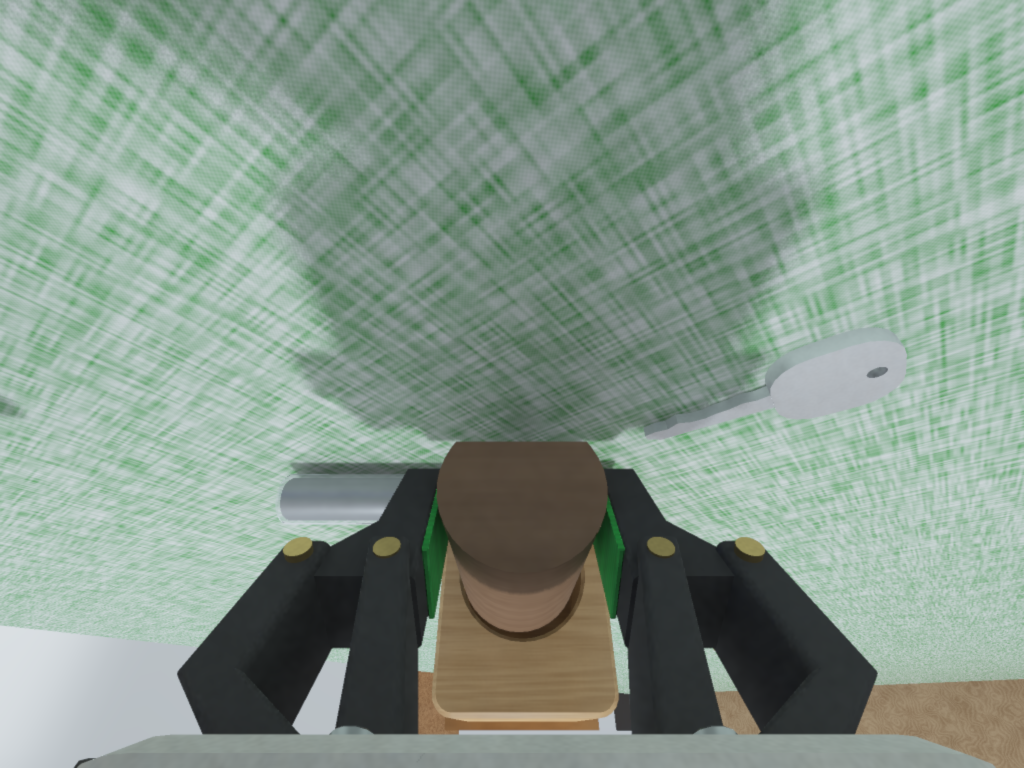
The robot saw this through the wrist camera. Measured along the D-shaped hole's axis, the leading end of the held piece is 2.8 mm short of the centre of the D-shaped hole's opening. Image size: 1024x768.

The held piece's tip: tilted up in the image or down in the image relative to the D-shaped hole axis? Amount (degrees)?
0.0 degrees

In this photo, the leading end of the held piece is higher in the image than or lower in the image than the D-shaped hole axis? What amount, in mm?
lower, 0.5 mm

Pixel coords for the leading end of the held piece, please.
(518, 569)

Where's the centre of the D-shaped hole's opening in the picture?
(522, 570)

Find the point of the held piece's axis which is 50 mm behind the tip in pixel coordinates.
(521, 505)

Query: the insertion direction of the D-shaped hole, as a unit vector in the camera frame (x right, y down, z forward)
[0.00, 0.61, 0.79]

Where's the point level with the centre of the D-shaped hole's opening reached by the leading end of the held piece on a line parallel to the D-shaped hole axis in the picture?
(518, 572)

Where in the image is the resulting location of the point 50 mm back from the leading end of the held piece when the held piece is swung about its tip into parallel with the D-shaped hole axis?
(521, 505)
